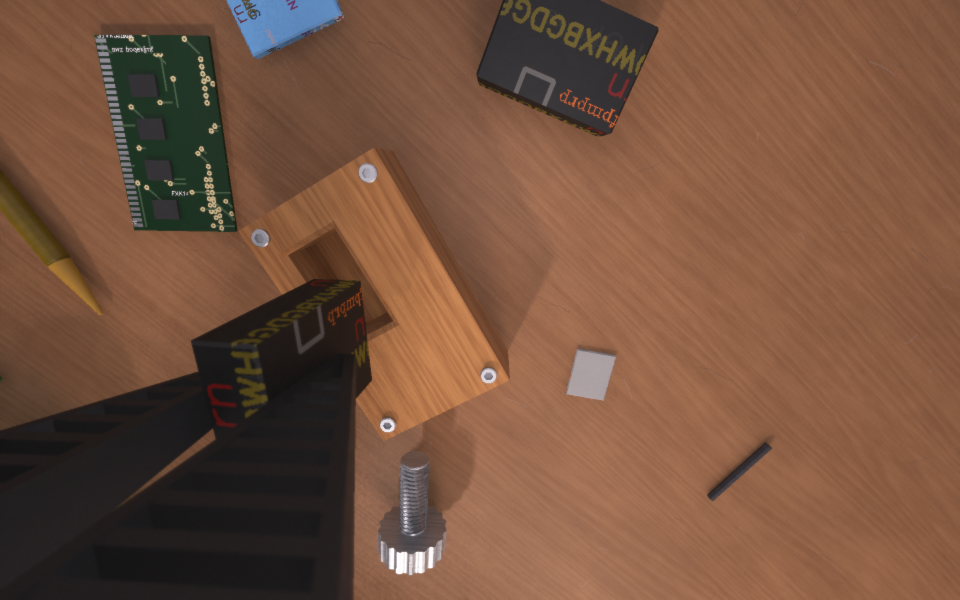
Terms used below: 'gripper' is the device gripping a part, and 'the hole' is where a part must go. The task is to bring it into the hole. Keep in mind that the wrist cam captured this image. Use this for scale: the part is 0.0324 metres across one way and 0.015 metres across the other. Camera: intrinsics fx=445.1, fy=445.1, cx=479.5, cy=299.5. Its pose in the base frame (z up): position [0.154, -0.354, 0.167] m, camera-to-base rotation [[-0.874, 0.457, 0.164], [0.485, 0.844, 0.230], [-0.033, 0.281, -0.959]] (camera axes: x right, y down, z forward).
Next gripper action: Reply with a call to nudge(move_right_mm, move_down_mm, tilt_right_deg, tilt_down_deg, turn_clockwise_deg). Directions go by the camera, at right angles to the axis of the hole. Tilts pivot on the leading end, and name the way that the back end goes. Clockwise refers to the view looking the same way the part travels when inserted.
nudge(-5.9, -8.6, 9, -2, -28)
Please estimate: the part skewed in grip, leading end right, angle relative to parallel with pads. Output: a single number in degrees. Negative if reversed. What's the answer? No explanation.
6
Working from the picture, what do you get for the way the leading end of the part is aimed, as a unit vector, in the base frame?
[-0.16, 0.04, -0.99]
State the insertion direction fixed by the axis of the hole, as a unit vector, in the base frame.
[0.00, 0.00, -1.00]
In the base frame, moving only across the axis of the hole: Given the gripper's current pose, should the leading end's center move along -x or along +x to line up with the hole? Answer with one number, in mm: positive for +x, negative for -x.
1.0
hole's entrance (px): (339, 290)
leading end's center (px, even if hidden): (344, 330)
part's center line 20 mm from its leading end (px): (308, 358)
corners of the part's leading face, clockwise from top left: (317, 280), (359, 282), (370, 376), (331, 373)
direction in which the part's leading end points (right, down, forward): [0.20, -0.32, 0.93]
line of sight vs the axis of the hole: 24°
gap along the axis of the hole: 14.9 mm
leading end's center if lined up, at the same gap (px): (322, 303)
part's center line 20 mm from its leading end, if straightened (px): (320, 356)
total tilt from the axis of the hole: 10°
